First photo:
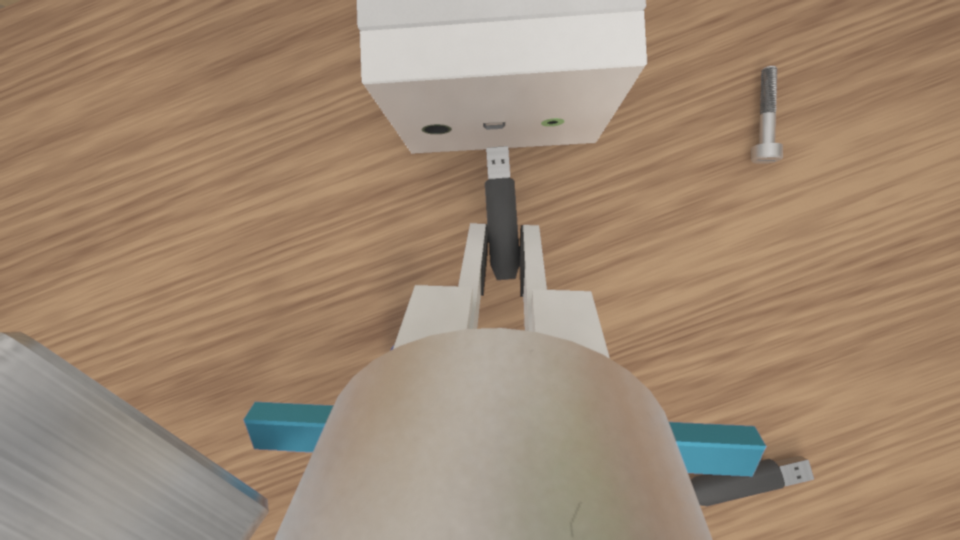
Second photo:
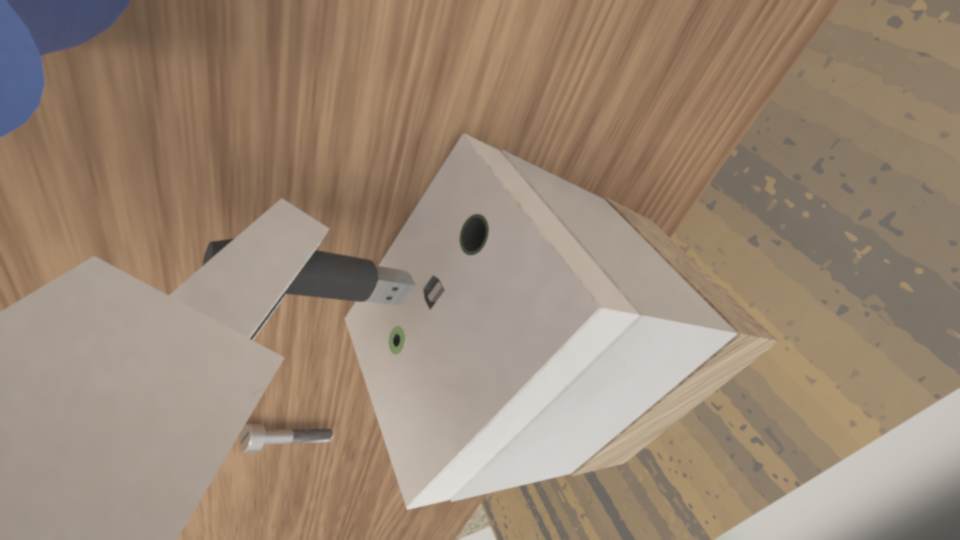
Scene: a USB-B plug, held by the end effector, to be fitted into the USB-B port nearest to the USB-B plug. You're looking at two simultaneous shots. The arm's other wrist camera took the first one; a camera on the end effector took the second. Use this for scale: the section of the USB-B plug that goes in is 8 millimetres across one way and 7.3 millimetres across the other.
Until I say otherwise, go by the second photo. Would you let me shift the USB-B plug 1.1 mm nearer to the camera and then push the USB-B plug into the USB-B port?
Yes. It's already straight, so go ahead.
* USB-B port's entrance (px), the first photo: (494, 126)
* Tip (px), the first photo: (497, 149)
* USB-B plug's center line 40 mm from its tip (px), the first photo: (504, 254)
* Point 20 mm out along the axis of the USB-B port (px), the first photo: (496, 178)
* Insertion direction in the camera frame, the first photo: [-0.04, -1.00, 0.04]
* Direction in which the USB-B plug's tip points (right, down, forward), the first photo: [-0.07, -1.00, 0.04]
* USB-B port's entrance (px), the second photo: (432, 291)
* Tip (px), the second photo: (405, 286)
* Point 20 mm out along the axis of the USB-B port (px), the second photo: (372, 281)
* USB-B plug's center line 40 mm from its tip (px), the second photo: (255, 265)
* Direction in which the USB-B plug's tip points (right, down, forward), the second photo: [0.73, 0.14, 0.67]
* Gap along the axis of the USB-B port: 8.8 mm
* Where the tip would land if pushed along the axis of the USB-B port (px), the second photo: (430, 290)
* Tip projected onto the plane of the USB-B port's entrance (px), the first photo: (496, 126)
